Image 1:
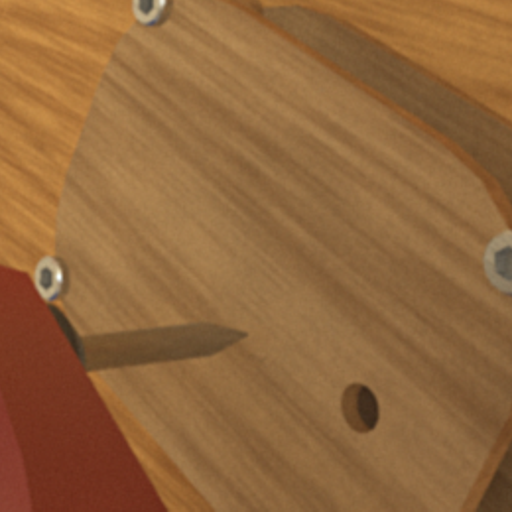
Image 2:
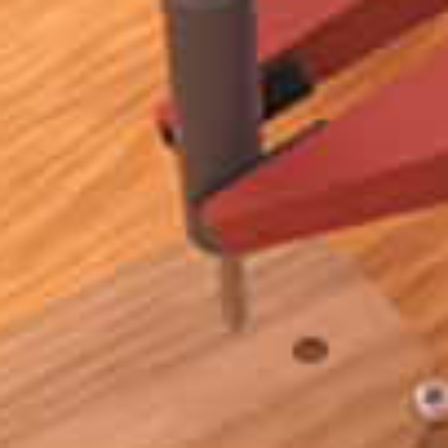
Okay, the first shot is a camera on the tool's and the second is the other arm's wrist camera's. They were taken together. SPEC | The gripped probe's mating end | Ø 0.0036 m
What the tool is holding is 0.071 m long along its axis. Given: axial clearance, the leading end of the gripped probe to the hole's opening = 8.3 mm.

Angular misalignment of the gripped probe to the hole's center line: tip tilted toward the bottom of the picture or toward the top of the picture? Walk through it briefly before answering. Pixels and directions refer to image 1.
Tip at (246, 334)
20 mm back along its center line: (91, 353)
If it were straight, that would be at (98, 343)
The difference has a component of 8.7 px toward the bottom of the picture
At about 10.42 px/mm, that's 8.7 / 10.42 = 0.8 mm
Its tail end leans asin(0.8 / 20) = 2° that way, so its tip points toward the top of the picture
Answer: Up
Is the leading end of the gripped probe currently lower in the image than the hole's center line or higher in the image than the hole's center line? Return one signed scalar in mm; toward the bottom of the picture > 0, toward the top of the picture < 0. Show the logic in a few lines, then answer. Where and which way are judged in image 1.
Tip at (246, 334), hole at (359, 408)
Gap along the axis ≈ 8.3 mm
Pushed straight in, it lands at (301, 331)
Its miss has a component of 81.6 px toward the top of the picture
Scale that way ≈ 9.75 px/mm
Offset = 81.6 / 9.75 = 8.4 mm
Answer: -8.4
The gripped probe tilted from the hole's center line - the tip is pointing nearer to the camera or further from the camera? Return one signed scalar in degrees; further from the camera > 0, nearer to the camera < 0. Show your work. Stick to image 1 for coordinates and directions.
Tip at (246, 334)
20 mm back along its center line: (91, 353)
If it were straight, that would be at (98, 343)
The difference has a component of 7.9 px further from the camera
At about 6.24 px/mm, that's 7.9 / 6.24 = 1.3 mm
Its tail end leans asin(1.3 / 20) = 4° that way, so its tip points nearer to the camera
Answer: -4
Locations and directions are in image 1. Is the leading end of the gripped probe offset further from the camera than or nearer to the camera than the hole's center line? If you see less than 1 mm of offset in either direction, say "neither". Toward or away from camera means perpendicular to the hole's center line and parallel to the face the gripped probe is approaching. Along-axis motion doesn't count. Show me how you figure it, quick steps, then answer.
Image 1: tip at (246, 334), hole at (359, 408)
Image 2: tip at (236, 335), hole at (310, 350)
Let g be the gap along the axis, d the offset away from image 1's camera, and s the offset downward in image 1
s ≈ -8.4 mm
In image 1 it looks 10.1 mm out along the axis: 0.67 g + 0.74 d + 0.03 s = 10.1
In image 2 it looks 2.7 mm out along the axis: 0.63 g - 0.73 d - 0.25 s = 2.7
Solving: g = 8.4 mm, d = 6.4 mm
Answer: Further
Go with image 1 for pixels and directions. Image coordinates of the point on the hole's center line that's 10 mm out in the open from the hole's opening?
(291, 415)
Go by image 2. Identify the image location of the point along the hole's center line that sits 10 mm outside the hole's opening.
(306, 304)
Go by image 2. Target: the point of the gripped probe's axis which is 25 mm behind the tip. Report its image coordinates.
(226, 222)
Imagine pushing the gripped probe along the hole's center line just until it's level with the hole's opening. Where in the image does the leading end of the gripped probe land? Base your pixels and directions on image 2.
(240, 373)
